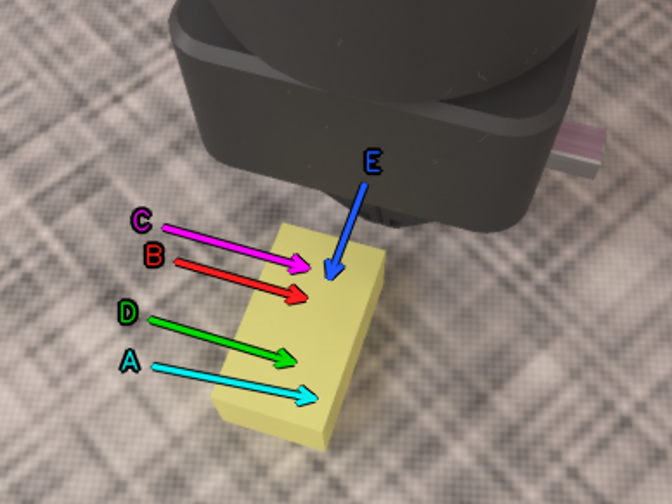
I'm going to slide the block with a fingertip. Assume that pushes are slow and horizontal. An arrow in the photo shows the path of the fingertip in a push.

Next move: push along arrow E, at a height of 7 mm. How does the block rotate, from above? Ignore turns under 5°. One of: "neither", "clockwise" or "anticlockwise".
neither
